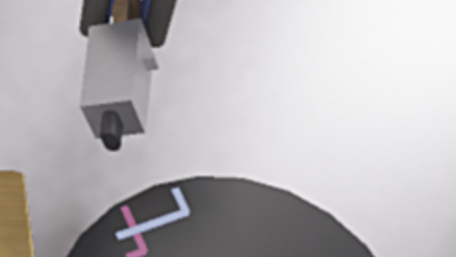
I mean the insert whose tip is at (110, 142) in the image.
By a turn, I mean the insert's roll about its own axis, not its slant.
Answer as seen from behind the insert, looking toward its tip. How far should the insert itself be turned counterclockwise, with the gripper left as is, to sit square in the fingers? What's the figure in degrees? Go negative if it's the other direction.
25

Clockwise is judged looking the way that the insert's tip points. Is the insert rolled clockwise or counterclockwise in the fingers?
Clockwise
